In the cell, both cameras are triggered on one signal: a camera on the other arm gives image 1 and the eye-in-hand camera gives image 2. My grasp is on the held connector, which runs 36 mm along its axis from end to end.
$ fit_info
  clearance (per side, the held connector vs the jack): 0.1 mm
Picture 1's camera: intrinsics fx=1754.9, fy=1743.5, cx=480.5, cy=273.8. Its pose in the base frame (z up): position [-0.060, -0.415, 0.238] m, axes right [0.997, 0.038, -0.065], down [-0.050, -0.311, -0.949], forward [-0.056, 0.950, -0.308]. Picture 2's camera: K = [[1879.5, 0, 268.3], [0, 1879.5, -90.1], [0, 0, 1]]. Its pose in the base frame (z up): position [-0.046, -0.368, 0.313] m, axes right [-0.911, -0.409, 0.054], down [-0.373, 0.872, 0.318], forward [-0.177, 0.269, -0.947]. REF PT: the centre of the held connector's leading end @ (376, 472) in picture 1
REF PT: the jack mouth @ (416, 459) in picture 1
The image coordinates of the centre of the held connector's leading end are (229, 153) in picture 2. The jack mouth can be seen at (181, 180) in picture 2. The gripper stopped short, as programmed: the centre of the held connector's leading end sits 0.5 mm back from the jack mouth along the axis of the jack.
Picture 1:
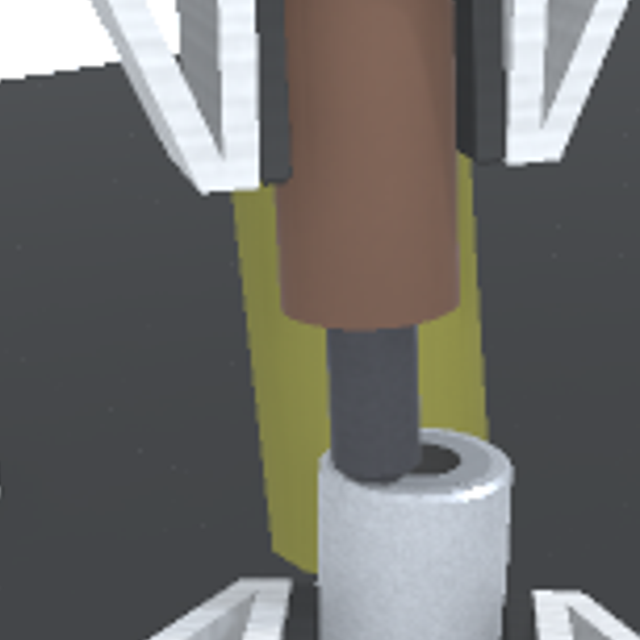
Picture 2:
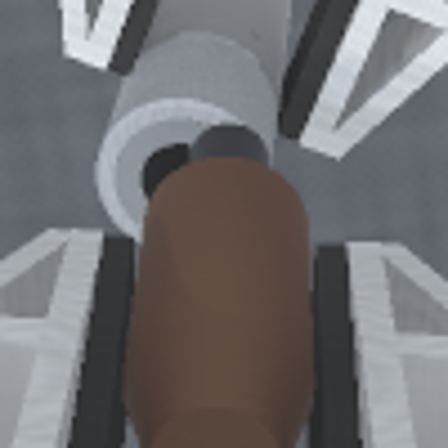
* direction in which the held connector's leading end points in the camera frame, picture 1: [0.02, 0.96, 0.28]
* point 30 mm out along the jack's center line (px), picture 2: (126, 420)
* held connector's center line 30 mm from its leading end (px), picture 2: (218, 400)
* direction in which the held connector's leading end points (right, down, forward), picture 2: [0.00, -0.33, 0.94]
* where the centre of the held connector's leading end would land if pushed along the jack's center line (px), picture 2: (230, 150)
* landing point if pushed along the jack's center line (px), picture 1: (376, 479)
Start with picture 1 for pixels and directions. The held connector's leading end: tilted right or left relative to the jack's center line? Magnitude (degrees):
right, 3.5 degrees
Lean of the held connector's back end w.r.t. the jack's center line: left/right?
left
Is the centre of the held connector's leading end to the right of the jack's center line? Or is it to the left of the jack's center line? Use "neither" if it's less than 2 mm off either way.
left
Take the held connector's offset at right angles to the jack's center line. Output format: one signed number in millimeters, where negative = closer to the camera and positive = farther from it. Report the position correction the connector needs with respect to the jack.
3.5
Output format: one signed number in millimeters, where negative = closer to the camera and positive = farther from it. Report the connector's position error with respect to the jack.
-3.5
